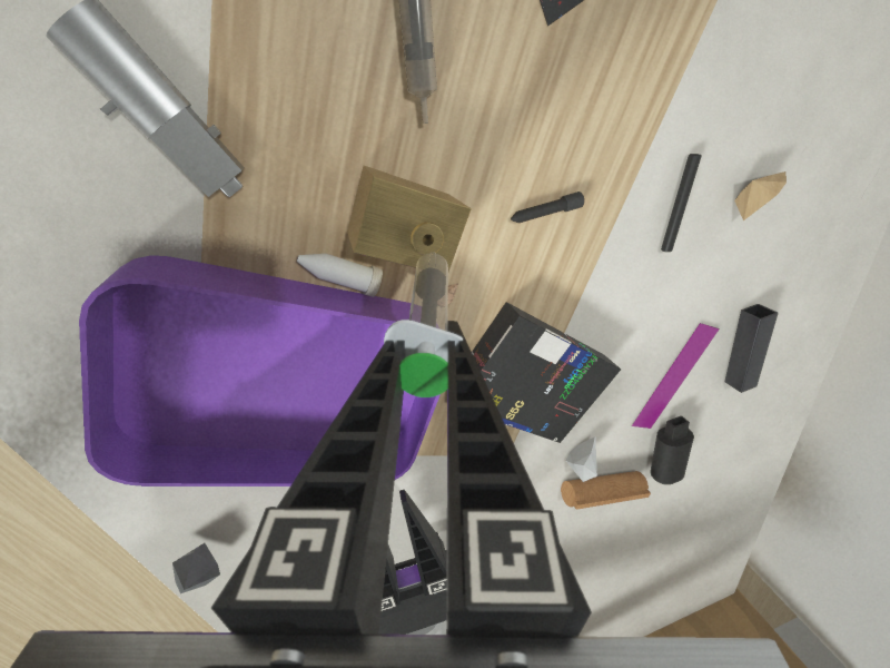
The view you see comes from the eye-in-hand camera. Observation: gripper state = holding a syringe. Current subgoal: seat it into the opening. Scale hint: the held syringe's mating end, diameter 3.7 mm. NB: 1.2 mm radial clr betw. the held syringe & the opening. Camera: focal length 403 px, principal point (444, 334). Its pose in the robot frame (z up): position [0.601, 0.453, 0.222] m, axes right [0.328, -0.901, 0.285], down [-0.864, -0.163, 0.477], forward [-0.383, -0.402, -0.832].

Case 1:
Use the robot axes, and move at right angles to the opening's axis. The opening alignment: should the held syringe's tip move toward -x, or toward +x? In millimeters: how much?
+x, 4 mm
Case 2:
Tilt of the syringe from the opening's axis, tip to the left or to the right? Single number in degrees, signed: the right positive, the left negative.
+17
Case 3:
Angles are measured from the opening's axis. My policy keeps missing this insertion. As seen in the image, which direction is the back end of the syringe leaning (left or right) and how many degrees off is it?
Left, 17 degrees
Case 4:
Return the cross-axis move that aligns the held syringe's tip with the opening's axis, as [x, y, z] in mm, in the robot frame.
[4.1, 1.6, 0.0]
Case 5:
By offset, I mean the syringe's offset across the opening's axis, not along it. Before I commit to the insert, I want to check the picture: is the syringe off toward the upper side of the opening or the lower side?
It's off toward the lower side in the picture.
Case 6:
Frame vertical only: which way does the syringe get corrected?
Toward the top
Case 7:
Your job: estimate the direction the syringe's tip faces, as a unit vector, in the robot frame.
[0.20, -0.23, -0.95]
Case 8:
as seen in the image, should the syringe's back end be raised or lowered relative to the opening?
it should be raised.
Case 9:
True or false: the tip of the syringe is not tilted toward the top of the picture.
False
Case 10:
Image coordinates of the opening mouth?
(428, 240)
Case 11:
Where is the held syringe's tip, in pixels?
(433, 254)
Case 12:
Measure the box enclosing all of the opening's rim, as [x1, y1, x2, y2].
[422, 234, 433, 245]
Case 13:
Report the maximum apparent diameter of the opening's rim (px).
12 px
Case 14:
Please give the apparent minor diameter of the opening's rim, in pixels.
11 px
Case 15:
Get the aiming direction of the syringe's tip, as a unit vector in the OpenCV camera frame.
[0.01, -0.59, 0.81]
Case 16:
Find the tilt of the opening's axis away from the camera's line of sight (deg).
22°
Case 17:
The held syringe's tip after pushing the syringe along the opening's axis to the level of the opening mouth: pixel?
(428, 248)
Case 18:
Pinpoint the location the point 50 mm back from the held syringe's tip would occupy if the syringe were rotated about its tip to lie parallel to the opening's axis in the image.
(466, 293)
